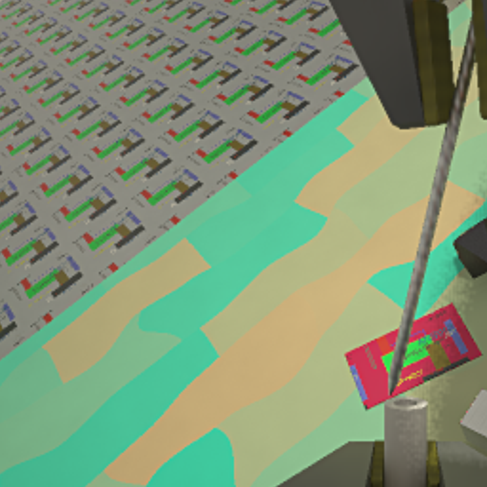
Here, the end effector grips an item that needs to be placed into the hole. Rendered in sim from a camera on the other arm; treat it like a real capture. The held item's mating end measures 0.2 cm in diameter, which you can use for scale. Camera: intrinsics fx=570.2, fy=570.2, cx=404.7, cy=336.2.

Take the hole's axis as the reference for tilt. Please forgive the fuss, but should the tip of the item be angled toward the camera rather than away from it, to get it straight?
Yes
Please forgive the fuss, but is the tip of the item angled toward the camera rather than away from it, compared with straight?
No
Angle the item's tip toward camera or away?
toward
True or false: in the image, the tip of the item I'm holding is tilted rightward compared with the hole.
False
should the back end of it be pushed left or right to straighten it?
left
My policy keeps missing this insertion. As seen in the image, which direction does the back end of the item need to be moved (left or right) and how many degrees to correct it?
Left, 12.3 degrees
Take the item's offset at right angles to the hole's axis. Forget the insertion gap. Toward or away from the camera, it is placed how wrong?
Too much toward the camera
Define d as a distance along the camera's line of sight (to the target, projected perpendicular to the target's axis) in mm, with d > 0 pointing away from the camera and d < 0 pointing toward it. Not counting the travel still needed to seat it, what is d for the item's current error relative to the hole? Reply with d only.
-4.8
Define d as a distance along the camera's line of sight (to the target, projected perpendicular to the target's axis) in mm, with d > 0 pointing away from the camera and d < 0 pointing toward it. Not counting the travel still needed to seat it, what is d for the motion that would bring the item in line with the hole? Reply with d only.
4.8
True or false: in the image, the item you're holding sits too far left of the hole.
True
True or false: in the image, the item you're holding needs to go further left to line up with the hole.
False
